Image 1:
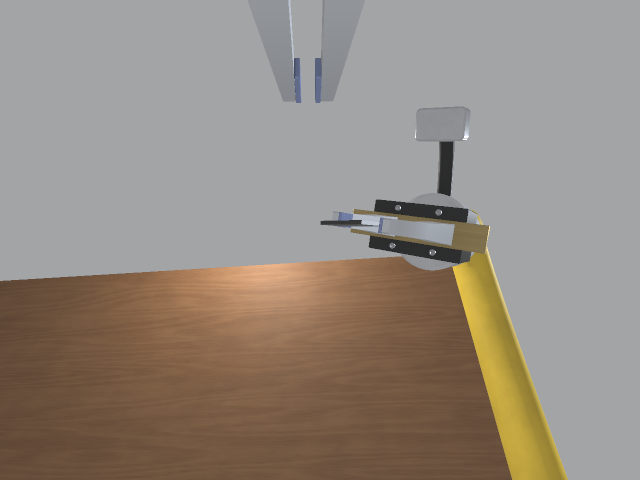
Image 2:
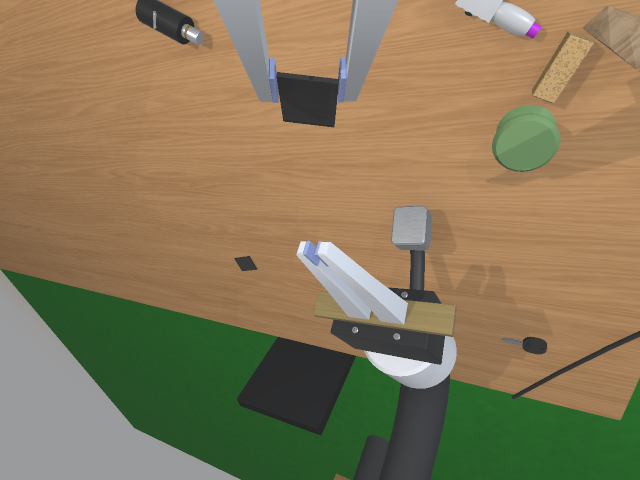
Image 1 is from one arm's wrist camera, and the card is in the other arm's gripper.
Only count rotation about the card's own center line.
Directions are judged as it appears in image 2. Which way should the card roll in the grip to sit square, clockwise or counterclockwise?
counterclockwise

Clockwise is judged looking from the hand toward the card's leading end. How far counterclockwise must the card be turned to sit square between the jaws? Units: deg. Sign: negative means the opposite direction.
8

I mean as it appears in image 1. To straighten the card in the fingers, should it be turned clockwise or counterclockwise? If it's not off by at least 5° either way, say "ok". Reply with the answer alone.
clockwise
